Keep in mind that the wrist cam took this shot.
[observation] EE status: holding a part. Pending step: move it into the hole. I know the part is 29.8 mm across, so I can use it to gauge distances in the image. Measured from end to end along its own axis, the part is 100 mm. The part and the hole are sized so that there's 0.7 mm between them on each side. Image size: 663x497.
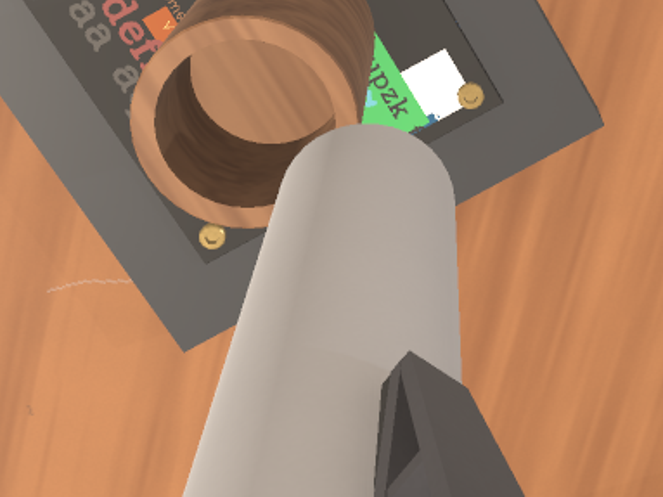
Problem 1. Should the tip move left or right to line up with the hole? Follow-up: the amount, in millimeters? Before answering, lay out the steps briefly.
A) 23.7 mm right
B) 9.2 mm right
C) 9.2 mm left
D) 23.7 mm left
Tip at (367, 201), hole at (245, 125)
Gap along the axis ≈ 7.5 mm
Pushed straight in, it lands at (370, 183)
Its miss has a component of 135.8 px right
Scale that way ≈ 5.74 px/mm
Offset = 135.8 / 5.74 = 23.7 mm
So: D

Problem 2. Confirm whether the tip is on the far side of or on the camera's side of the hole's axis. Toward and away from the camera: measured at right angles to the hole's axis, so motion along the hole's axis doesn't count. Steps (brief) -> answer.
Tip at (367, 201), hole at (245, 125)
Gap along the axis ≈ 7.5 mm
Pushed straight in, it lands at (370, 183)
Its miss has a component of 26.9 px away from the camera
Scale that way ≈ 5.34 px/mm
Offset = 26.9 / 5.34 = 5.0 mm
So: far side
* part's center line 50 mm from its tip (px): (346, 359)
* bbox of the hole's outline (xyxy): [154, 40, 335, 207]
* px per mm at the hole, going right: 5.9
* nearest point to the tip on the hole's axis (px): (238, 140)
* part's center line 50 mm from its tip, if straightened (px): (346, 359)
